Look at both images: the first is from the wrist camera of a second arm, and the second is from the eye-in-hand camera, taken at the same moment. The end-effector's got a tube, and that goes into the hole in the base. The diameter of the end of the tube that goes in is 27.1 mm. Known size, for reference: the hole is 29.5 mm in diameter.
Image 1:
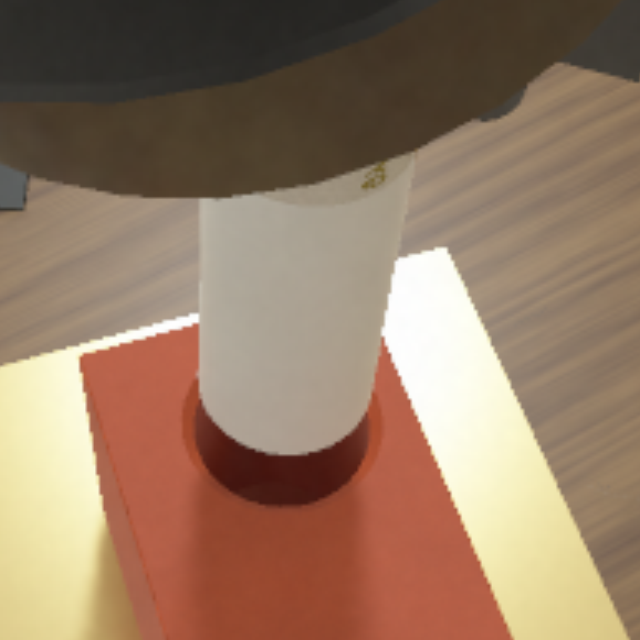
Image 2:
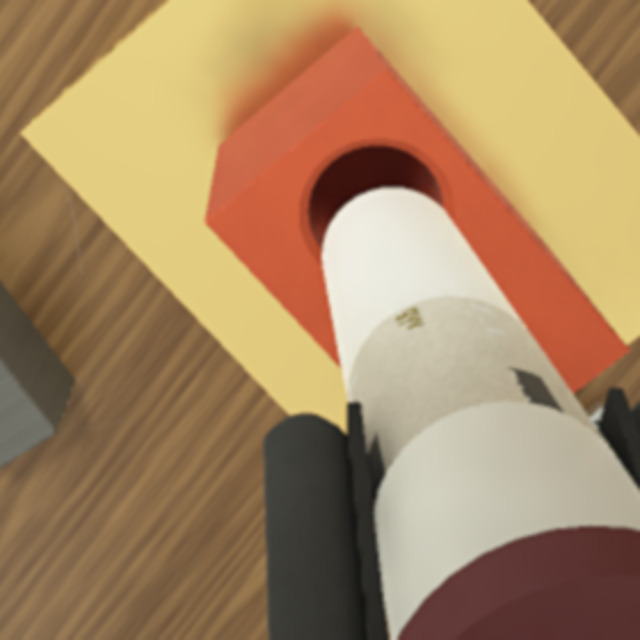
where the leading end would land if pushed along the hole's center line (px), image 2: [380, 223]
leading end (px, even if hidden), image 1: [284, 383]
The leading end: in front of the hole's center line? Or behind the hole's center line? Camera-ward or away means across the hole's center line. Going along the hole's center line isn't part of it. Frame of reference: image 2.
behind
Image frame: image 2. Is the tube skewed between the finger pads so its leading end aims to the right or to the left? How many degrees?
left, 0.3°
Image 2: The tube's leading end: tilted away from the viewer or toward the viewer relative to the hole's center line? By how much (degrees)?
away, 3.6°
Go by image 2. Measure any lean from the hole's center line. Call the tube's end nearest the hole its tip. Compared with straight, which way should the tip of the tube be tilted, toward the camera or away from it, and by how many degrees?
Toward the camera, 3.6°
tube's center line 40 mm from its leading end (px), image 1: [300, 228]
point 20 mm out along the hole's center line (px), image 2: [388, 247]
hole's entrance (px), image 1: [281, 421]
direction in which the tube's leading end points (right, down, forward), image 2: [0.00, -0.14, 0.99]
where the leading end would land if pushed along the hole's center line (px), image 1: [281, 434]
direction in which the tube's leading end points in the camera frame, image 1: [0.04, 0.57, 0.82]
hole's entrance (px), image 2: [376, 213]
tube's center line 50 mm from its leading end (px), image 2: [433, 356]
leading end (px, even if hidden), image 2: [390, 253]
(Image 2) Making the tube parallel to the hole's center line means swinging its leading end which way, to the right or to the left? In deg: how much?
right, 1.2°
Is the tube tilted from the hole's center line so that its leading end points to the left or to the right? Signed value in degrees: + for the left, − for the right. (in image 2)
1.2
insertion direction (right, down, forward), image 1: [0.07, 0.51, 0.85]
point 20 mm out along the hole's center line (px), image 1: [285, 363]
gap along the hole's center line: 17.9 mm
